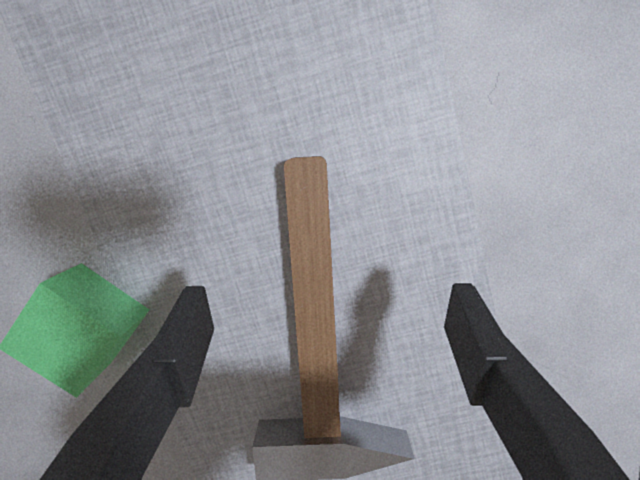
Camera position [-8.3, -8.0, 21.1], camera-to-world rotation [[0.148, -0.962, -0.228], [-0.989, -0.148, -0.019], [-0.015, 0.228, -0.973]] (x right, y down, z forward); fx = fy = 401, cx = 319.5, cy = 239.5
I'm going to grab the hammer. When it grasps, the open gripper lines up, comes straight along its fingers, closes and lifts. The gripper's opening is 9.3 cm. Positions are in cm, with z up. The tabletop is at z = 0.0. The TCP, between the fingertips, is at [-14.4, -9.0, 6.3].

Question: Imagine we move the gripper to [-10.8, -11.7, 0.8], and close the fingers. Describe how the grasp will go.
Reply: A finger hits the hammer on the way in.

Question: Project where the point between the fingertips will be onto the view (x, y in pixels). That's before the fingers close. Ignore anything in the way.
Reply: [390, 207]

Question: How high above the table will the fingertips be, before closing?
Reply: 0.8 cm
